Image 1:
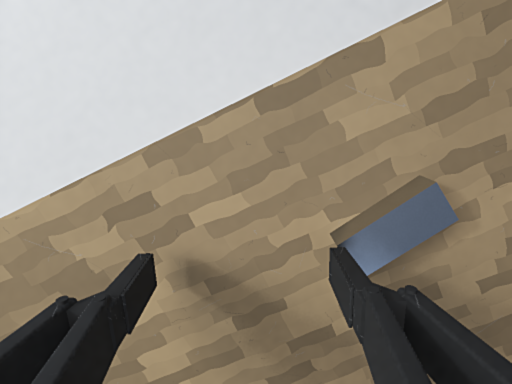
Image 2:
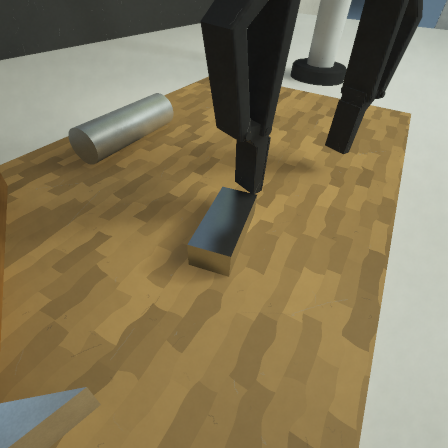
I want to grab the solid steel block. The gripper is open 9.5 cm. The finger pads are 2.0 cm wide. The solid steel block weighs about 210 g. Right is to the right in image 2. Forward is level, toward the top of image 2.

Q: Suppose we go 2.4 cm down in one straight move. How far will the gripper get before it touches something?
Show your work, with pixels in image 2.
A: Path of the gripper's tip: (297, 165) to (290, 190)
Height above the table: 1.9 cm to -0.6 cm
After 0.3 cm, a finger hits the solid steel block at (256, 195).
Answer: About 0.3 cm
